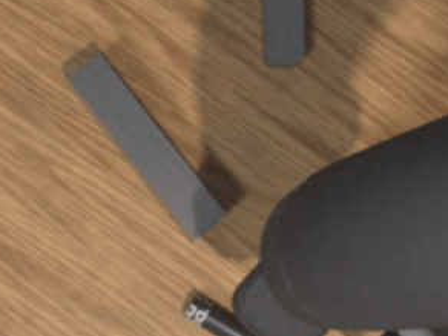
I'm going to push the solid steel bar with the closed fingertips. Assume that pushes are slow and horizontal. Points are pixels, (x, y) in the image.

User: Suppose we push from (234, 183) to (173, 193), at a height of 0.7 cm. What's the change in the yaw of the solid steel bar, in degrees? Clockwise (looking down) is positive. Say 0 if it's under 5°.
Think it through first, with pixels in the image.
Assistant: In the image, it goes mostly left.
The center of mass is at (145, 149).
The push's line passes below the center of mass.
Pushing left, below the center of mass, turns it clockwise.
Answer: 22
